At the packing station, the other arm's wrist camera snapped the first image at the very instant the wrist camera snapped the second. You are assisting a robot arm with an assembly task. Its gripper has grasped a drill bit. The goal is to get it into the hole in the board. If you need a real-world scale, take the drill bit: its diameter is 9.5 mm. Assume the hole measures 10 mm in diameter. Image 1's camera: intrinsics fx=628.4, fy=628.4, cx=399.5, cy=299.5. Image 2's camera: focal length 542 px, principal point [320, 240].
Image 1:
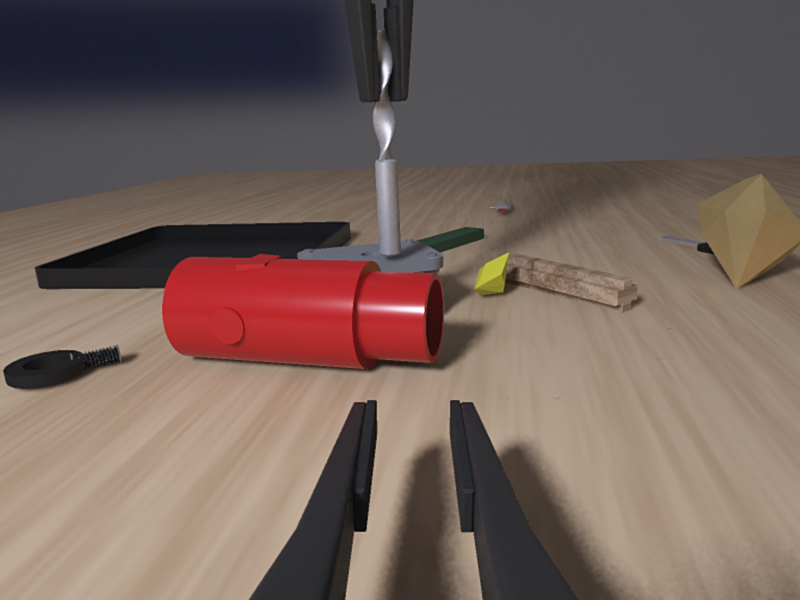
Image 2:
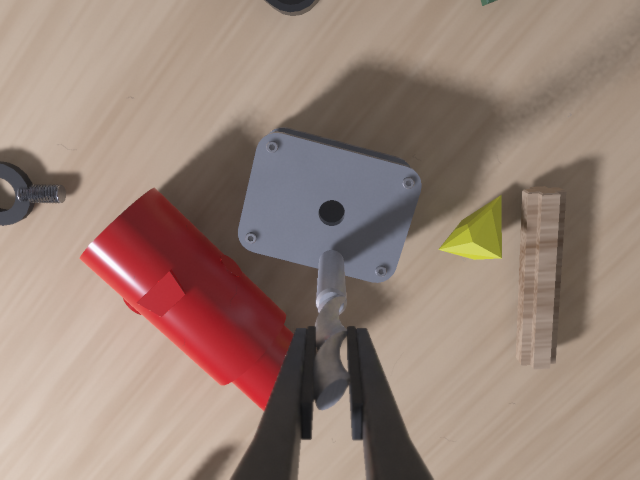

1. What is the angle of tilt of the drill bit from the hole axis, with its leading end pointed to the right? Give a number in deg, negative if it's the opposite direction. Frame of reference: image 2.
0
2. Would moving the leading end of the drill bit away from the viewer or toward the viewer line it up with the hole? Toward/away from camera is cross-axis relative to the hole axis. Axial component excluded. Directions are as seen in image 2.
Toward
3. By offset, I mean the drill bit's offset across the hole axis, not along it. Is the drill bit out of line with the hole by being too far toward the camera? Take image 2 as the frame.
No
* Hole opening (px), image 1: [371, 253]
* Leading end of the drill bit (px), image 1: [390, 254]
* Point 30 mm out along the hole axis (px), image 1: [368, 189]
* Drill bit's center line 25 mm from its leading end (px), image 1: [387, 197]
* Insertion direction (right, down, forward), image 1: [0.04, 0.96, 0.28]
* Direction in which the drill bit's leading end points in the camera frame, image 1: [0.04, 0.96, 0.28]
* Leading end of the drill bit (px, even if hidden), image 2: [331, 261]
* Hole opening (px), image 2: [331, 213]
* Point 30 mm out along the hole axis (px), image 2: [331, 234]
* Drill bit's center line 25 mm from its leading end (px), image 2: [331, 284]
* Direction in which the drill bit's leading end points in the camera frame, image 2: [0.02, -0.28, 0.96]
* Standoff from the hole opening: 3 mm
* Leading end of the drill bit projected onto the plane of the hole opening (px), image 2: [331, 259]
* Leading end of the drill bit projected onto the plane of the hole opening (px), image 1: [390, 260]
